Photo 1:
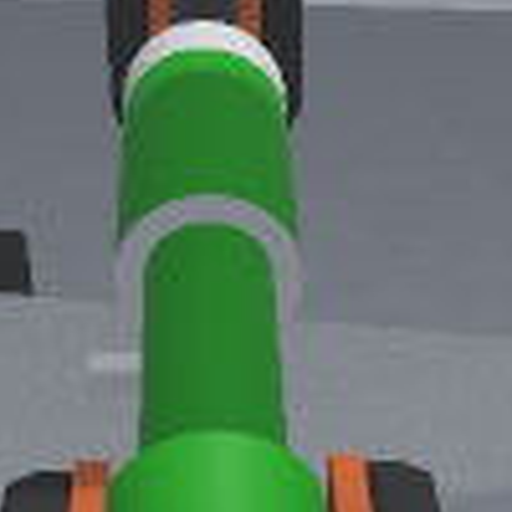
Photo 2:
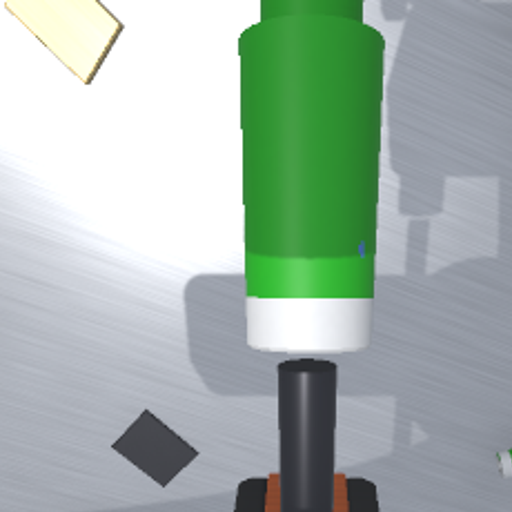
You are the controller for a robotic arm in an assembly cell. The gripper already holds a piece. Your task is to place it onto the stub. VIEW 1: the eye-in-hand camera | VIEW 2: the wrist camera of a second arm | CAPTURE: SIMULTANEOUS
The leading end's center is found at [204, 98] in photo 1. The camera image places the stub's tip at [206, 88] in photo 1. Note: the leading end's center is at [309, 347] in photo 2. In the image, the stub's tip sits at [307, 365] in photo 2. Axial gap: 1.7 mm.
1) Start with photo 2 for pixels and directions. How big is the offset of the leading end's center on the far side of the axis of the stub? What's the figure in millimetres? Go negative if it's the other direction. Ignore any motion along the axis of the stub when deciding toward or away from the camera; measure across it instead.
0.1
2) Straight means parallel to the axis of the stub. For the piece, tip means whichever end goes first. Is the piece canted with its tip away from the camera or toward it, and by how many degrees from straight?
Tip toward the camera, 6.9°
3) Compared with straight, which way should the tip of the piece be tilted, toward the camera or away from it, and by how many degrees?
Away from the camera, 6.9°
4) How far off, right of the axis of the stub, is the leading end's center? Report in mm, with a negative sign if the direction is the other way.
0.2
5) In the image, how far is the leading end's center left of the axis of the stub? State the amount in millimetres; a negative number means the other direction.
-0.2
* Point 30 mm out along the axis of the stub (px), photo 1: [212, 285]
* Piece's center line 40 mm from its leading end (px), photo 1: [214, 479]
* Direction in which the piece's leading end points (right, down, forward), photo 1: [-0.04, -0.73, 0.68]
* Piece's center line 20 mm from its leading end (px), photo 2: [311, 80]
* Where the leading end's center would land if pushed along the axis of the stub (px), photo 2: [309, 365]
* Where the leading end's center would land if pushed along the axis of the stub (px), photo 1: [204, 89]
